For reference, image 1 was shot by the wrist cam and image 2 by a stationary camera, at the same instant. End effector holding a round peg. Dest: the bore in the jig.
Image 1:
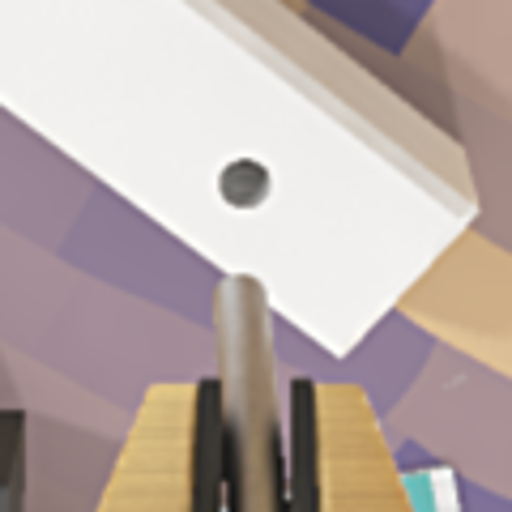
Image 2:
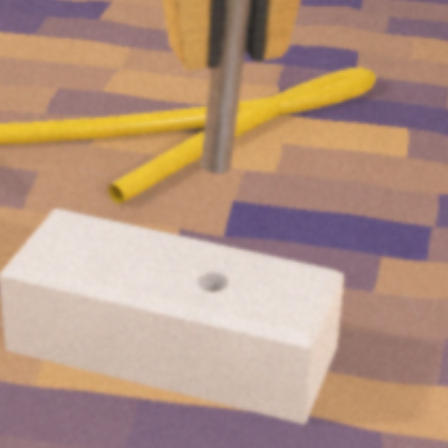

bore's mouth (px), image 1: (244, 184)
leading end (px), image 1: (240, 297)
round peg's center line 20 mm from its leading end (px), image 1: (249, 409)
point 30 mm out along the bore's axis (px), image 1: (243, 301)
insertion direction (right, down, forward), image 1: [0.00, -0.37, 0.93]
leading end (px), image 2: (216, 164)
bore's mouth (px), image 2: (212, 282)
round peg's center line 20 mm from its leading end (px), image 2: (226, 69)
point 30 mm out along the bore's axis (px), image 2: (216, 148)
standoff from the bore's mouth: 27 mm
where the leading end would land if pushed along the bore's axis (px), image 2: (213, 285)
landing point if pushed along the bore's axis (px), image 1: (242, 191)
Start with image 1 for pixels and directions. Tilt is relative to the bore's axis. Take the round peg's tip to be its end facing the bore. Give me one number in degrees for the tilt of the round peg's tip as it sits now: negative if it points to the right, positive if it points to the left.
+3°
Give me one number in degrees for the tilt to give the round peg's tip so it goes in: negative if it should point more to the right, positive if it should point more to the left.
-3°
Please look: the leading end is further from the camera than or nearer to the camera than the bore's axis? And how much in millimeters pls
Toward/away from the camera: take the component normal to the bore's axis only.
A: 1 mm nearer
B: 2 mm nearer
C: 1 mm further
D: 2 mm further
C
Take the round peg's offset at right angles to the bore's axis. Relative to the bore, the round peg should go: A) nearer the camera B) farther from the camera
A
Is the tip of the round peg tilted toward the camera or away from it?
toward
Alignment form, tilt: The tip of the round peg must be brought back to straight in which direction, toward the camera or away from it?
The tip must be brought back 5° away from the camera.
